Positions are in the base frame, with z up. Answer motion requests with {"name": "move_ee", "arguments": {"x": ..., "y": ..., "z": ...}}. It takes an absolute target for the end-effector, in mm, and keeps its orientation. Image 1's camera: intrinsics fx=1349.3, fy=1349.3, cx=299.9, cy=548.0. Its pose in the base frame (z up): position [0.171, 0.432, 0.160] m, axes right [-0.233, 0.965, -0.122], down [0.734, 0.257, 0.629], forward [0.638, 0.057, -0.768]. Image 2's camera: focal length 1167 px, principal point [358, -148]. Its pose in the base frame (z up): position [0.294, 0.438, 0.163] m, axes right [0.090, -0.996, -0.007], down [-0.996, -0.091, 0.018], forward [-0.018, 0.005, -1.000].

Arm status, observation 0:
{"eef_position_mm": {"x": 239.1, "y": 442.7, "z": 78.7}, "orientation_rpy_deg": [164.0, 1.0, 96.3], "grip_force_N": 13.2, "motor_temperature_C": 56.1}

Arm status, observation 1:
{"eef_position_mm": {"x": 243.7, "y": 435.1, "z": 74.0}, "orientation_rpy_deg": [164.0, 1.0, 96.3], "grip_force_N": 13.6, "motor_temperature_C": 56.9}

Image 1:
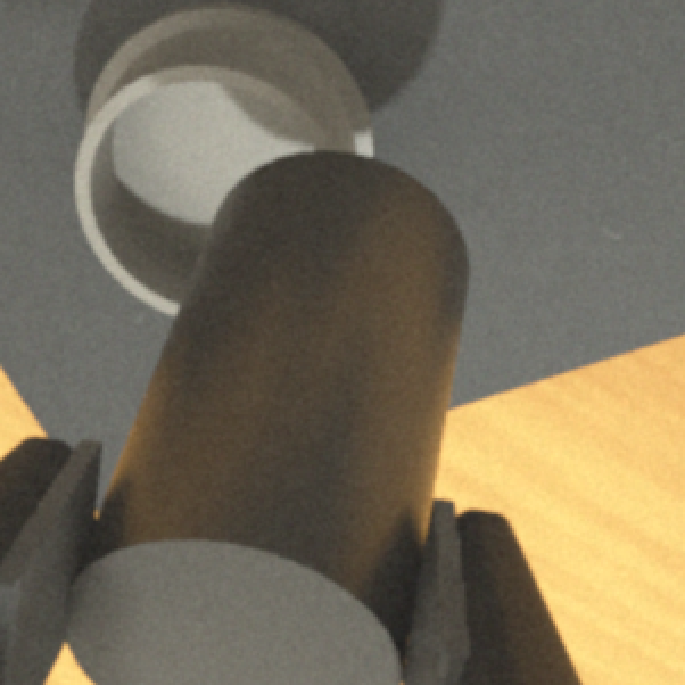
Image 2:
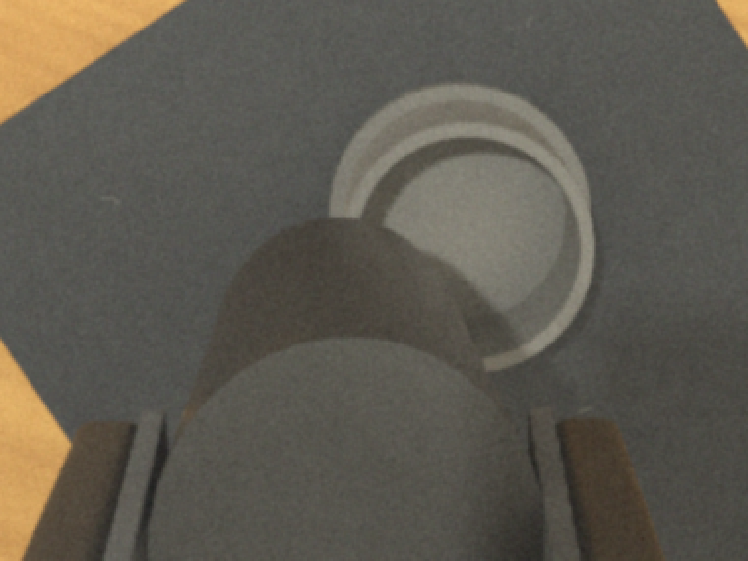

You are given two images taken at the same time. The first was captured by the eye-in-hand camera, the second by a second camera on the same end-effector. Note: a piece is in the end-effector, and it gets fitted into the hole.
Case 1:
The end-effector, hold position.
{"name": "move_ee", "arguments": {"x": 243.7, "y": 435.1, "z": 74.0}}
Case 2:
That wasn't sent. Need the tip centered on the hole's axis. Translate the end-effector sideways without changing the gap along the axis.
{"name": "move_ee", "arguments": {"x": 249.5, "y": 419.6, "z": 74.0}}
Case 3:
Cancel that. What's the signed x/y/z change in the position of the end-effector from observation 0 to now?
{"x": 4.6, "y": -7.6, "z": -4.7}
